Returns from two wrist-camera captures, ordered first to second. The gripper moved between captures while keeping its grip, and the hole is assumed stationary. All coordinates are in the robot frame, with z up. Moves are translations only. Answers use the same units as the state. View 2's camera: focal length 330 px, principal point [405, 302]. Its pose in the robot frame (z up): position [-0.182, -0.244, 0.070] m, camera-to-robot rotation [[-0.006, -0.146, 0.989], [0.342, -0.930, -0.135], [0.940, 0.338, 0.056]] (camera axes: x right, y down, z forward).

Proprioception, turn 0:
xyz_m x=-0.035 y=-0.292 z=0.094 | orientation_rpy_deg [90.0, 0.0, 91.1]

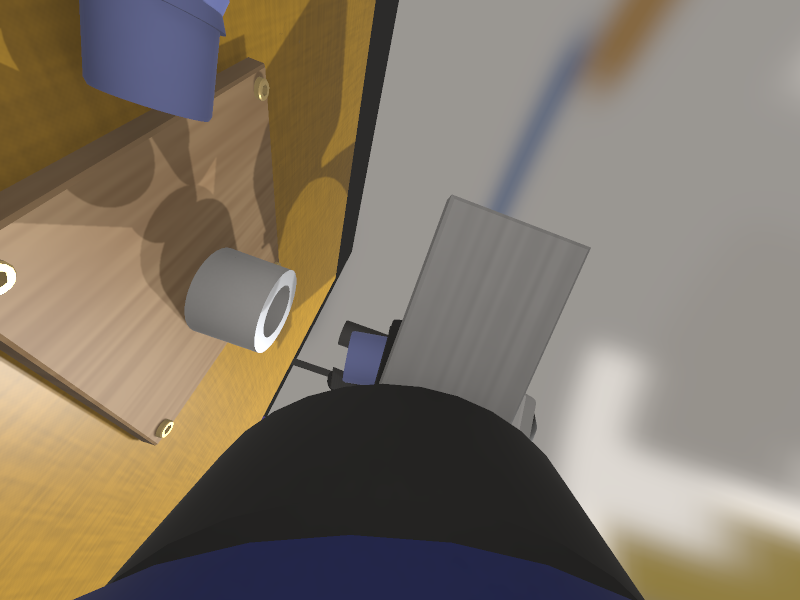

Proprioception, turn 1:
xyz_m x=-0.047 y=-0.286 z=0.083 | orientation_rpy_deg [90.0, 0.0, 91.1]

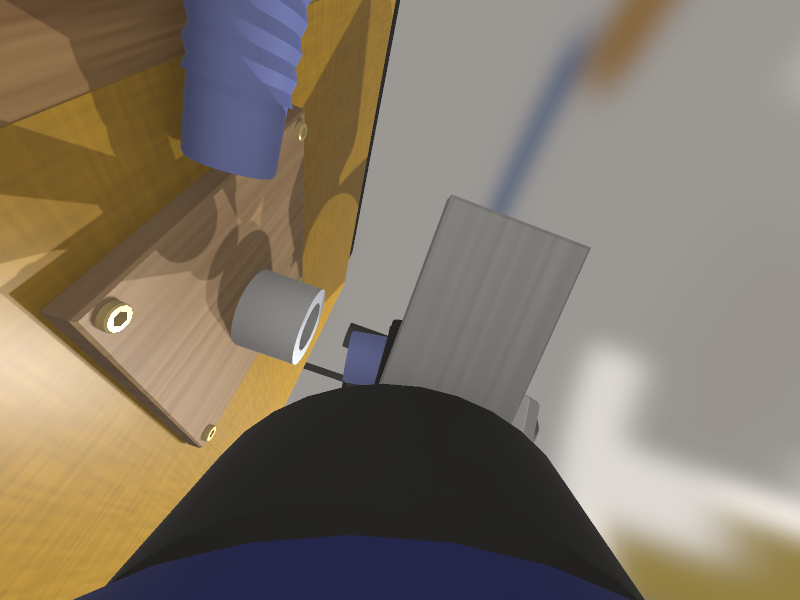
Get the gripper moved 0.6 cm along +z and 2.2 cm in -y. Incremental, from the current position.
x=0.000 y=-0.022 z=0.006

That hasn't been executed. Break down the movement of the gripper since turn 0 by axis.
x=-0.012 y=0.006 z=-0.011

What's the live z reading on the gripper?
0.083
